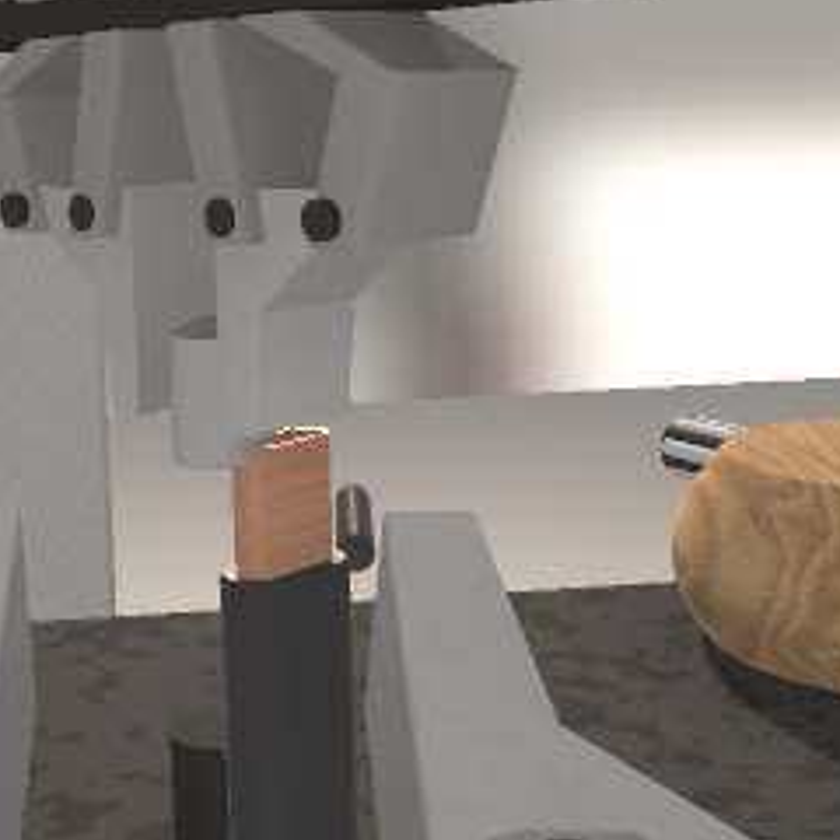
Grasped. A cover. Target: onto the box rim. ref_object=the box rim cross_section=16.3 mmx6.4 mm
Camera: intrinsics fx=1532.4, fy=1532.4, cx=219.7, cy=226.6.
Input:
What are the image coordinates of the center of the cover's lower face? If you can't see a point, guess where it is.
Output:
(225, 450)
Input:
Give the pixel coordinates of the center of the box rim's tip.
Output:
(280, 437)
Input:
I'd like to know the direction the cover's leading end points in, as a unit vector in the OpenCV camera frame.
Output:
[0.02, 1.00, 0.10]
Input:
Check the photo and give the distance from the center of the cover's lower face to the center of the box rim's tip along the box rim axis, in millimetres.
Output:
4.2 mm
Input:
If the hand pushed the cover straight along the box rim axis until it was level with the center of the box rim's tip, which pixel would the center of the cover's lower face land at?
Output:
(227, 483)
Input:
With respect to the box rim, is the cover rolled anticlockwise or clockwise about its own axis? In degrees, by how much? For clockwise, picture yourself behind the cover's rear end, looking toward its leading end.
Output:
anticlockwise, 32°
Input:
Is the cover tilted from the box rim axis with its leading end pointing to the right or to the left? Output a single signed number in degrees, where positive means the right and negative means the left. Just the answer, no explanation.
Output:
-1
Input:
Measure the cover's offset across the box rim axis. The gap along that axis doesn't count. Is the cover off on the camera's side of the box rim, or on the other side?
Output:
the camera's side
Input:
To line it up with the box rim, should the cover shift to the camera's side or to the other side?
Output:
the other side
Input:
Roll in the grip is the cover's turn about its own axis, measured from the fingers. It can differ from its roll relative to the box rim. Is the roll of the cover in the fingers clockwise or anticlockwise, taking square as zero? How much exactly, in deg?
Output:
anticlockwise, 32°
